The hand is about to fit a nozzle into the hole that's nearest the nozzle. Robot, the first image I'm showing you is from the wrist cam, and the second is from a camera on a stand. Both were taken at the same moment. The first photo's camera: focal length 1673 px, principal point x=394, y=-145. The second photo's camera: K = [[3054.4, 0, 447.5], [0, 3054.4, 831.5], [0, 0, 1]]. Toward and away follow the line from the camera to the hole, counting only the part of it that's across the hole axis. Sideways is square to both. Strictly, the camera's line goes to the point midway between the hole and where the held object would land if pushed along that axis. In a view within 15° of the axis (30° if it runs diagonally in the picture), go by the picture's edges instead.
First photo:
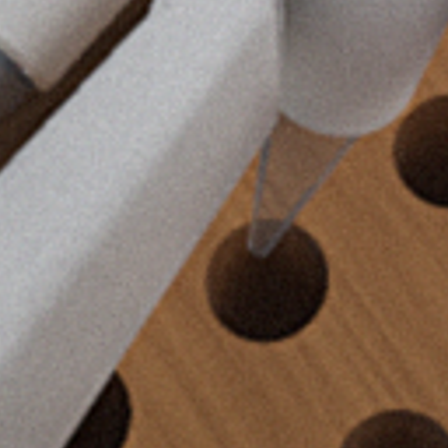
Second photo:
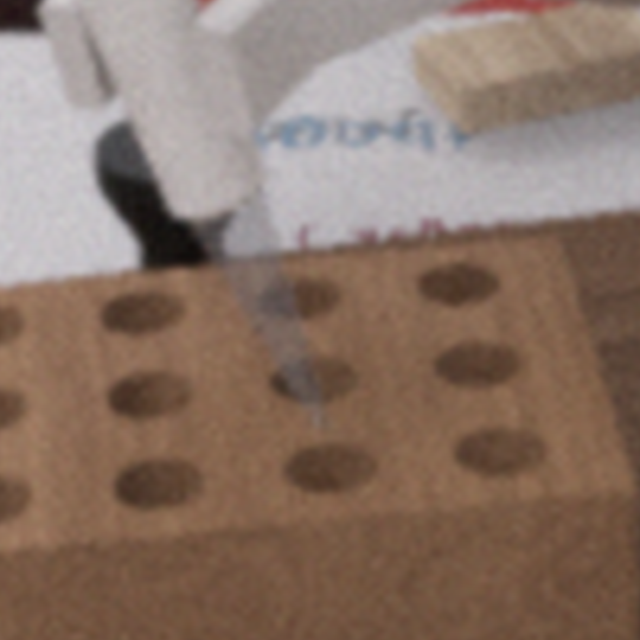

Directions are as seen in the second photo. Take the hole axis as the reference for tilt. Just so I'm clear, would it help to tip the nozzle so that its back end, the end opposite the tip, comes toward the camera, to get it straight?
Yes
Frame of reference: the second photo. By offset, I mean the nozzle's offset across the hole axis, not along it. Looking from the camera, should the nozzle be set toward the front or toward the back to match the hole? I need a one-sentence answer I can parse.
It should be set toward the back.
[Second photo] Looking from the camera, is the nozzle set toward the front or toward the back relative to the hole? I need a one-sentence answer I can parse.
It is set toward the front.
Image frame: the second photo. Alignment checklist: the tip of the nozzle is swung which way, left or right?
right
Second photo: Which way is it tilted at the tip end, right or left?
right
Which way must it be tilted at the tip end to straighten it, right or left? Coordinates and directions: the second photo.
left
